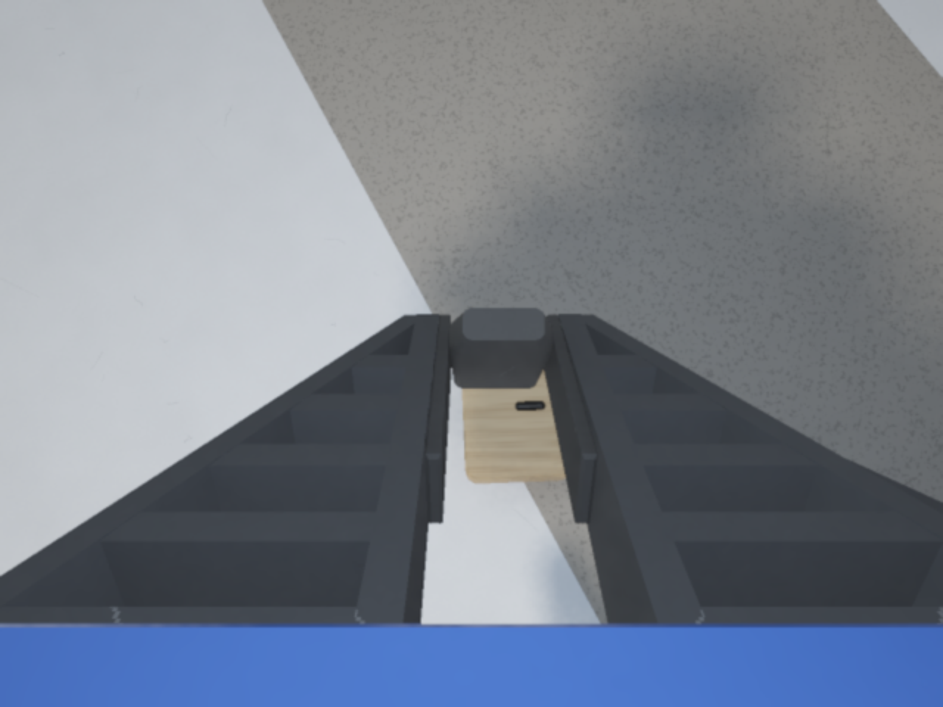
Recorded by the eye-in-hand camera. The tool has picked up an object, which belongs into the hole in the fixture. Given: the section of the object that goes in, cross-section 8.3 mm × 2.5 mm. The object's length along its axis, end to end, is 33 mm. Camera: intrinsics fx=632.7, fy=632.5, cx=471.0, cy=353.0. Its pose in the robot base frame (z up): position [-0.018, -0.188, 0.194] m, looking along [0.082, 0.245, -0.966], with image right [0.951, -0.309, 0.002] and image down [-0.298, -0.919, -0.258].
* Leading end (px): [493, 381]
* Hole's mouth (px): [530, 405]
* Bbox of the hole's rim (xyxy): [514, 400, 545, 411]
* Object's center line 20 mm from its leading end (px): [498, 351]
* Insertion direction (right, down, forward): [0.00, 0.26, 0.97]
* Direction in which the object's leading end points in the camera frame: [0.00, 0.26, 0.97]
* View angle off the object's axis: 13°
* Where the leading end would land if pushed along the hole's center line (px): [484, 434]
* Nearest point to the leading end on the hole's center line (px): [565, 336]

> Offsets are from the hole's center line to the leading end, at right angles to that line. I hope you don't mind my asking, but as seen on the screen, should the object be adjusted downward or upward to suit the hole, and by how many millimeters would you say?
Upward, 8.0 mm

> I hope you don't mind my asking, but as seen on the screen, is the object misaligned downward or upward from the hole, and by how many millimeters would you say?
Downward, 8.0 mm

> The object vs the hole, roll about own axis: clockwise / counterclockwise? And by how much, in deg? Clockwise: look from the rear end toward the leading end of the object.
2° clockwise

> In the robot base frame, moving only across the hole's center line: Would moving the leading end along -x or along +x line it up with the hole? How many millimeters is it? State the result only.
14.5 mm +x

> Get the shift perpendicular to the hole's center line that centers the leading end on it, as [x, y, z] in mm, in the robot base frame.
[14.5, 3.7, 0.0]

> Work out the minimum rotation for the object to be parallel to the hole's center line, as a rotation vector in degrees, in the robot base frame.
[0, 0, 0]
